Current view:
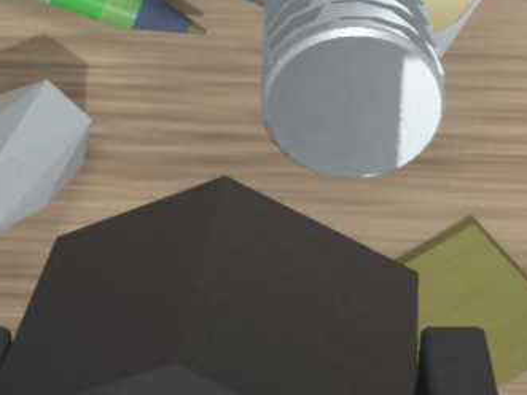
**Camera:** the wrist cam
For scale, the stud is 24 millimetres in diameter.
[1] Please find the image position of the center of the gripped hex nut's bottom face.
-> [240, 323]
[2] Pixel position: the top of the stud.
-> [353, 108]
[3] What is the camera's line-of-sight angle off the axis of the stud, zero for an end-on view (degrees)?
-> 39 degrees
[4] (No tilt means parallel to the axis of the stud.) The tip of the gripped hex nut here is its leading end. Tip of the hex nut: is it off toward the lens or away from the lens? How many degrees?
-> Toward the lens, 4°
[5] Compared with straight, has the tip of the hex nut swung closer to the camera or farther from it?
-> closer
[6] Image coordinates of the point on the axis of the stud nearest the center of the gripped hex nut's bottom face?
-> [367, 244]
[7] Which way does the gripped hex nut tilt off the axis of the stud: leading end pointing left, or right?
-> right
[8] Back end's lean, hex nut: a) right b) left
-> b
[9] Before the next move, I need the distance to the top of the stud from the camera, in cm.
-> 13.5 cm
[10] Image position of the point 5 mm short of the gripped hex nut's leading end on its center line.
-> [231, 366]
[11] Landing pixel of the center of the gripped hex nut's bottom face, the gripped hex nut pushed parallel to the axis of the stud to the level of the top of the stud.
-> [246, 180]
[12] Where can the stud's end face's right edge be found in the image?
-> [440, 107]
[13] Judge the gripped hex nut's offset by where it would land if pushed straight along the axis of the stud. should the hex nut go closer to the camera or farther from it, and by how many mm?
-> closer to the camera, 11 mm
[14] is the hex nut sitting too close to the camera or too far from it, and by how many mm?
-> too far from the camera, 11 mm
